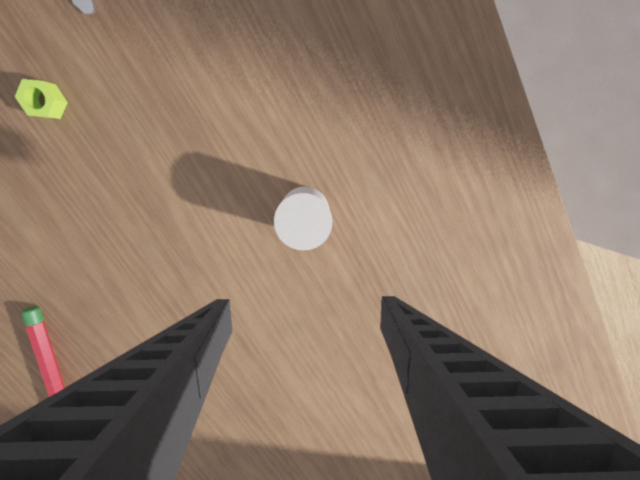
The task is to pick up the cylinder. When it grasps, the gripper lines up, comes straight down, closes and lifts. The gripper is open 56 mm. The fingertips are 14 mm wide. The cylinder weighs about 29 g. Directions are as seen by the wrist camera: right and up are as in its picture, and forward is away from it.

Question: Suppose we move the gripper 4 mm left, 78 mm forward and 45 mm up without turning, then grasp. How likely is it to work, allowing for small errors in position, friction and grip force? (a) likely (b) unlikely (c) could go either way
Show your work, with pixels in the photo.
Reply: Open fingertips: (260, 213) and (350, 211)
Their height above the table: 18 mm
Way in: clear.
The fingers overlap it by 21 mm from their tips.
Width at the pads: 32 mm
Once gripped, the pads press on it head-on.
Weight: about 29 g
Center of mass: (304, 216), 2 mm horizontally from the middle of where it's gripped
The pads can hold that.
Answer: a

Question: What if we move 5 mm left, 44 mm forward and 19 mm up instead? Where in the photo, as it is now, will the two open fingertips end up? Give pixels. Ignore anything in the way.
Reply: (246, 258) and (355, 256)

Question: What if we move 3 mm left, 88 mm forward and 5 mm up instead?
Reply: (264, 275) and (349, 273)

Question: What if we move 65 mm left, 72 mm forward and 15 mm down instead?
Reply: (157, 312) and (251, 310)

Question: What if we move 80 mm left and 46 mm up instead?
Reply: (16, 191) and (167, 189)

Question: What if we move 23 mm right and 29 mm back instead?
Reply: (282, 339) and (478, 335)

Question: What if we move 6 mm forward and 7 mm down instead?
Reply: (235, 328) and (377, 325)

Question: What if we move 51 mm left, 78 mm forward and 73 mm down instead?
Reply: (184, 402) and (274, 400)
